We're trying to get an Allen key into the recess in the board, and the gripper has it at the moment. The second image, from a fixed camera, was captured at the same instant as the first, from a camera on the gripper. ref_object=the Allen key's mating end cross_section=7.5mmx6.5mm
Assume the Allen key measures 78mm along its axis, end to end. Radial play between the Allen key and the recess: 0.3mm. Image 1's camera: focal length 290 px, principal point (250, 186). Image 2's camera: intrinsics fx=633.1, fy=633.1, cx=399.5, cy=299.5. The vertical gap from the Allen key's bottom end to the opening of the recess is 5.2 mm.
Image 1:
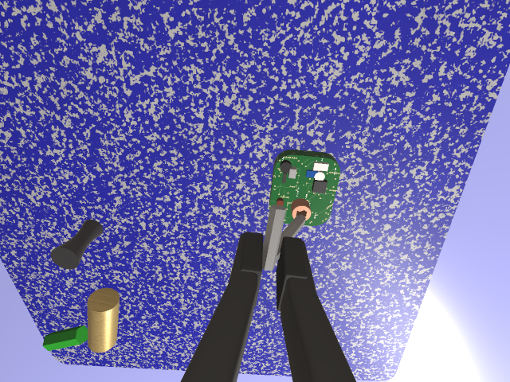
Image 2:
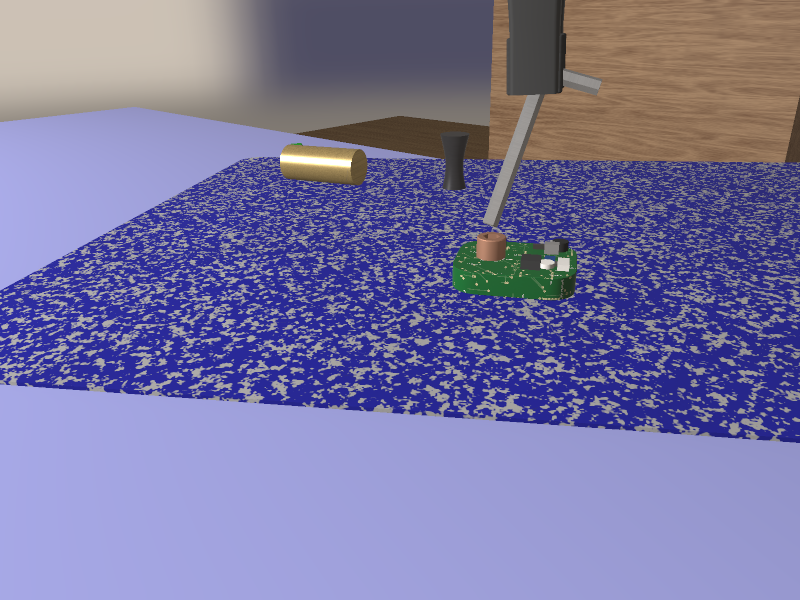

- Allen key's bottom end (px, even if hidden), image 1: (301, 219)
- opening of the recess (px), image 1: (301, 213)
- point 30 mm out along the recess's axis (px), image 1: (306, 240)
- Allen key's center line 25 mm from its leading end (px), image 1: (292, 229)
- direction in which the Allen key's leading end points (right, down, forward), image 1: [0.37, -0.15, 0.92]
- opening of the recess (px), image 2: (491, 236)
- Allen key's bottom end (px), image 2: (489, 225)
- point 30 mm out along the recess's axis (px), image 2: (494, 173)
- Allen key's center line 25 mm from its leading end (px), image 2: (507, 174)
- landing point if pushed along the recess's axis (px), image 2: (489, 235)
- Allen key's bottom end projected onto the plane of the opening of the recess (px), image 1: (300, 215)

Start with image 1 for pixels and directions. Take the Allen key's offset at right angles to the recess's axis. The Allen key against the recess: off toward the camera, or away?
away

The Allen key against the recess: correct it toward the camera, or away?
toward the camera

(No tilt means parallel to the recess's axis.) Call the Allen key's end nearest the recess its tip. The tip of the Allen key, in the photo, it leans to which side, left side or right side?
right

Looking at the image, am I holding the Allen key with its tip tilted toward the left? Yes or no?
No

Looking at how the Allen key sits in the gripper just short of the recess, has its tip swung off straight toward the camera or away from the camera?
Its tip has swung 21° away from the camera.

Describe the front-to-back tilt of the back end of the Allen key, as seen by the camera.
Leaning toward the camera

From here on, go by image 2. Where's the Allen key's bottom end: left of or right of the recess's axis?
left
